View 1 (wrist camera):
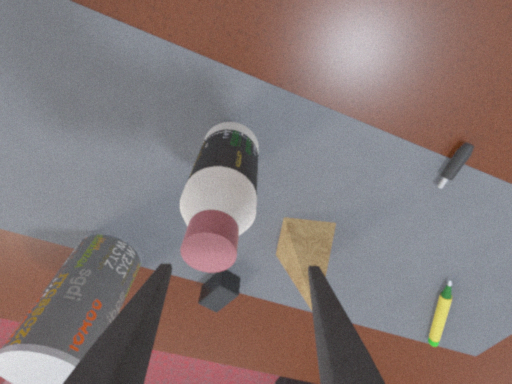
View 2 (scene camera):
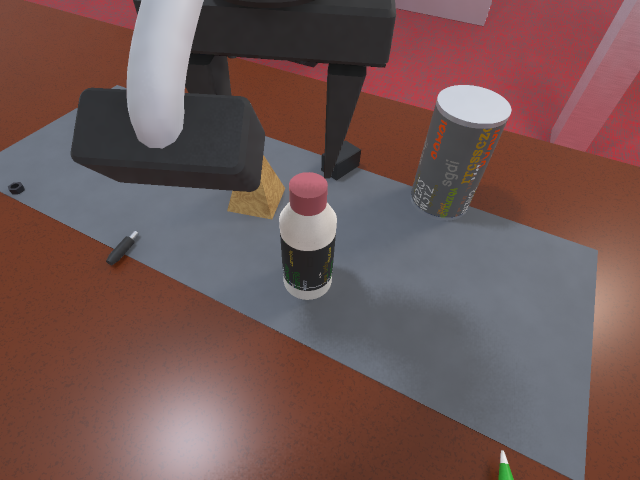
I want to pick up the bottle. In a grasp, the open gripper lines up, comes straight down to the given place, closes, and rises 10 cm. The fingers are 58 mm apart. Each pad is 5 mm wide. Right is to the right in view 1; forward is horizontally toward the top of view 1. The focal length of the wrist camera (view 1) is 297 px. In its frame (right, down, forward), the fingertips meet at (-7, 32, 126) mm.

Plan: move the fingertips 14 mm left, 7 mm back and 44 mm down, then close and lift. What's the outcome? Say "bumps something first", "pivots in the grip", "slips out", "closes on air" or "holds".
holds
